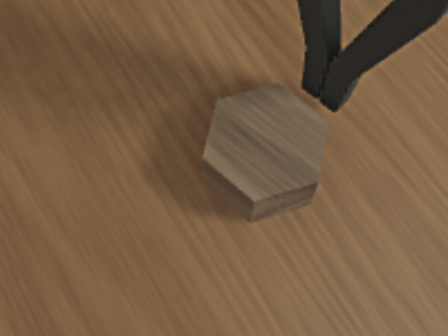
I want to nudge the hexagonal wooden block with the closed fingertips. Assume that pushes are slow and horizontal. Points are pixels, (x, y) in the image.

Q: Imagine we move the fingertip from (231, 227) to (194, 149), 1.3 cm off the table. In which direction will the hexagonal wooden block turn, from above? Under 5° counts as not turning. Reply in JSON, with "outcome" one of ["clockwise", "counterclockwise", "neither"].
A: {"outcome": "clockwise"}
